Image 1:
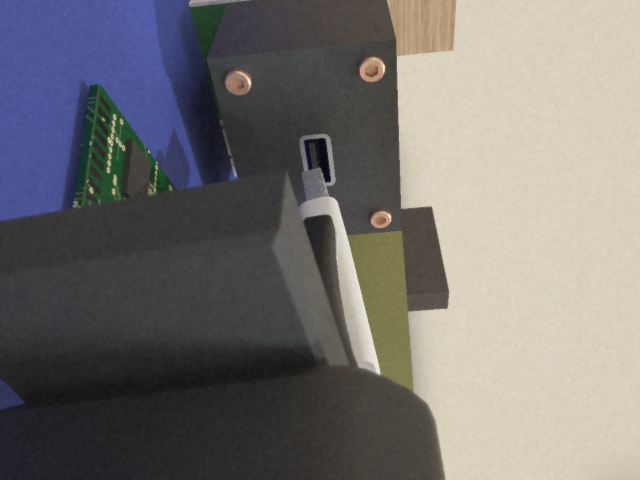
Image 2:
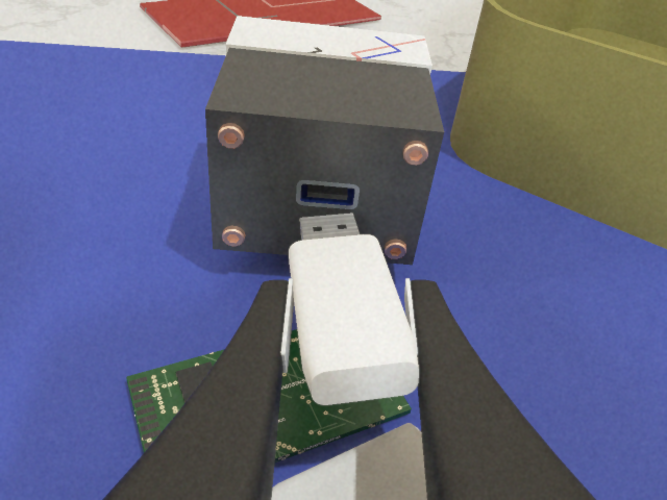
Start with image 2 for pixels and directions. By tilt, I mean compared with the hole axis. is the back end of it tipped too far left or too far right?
right

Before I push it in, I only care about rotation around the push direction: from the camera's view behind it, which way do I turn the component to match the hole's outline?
Clockwise

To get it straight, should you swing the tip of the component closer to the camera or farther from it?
closer

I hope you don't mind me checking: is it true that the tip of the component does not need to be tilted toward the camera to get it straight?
No

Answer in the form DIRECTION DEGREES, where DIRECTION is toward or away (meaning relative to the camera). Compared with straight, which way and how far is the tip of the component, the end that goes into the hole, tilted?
away 7.7
